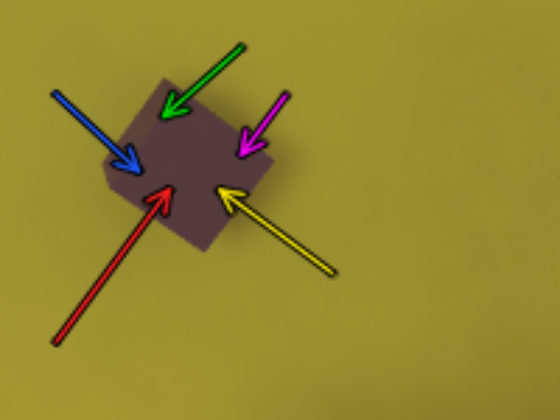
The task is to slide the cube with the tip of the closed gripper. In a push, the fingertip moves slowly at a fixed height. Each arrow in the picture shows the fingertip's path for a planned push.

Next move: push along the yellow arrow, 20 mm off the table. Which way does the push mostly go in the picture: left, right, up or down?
left

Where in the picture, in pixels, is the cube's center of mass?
(183, 161)

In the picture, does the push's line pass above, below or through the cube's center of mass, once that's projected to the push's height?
Through it

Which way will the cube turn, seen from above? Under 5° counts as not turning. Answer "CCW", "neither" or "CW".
neither
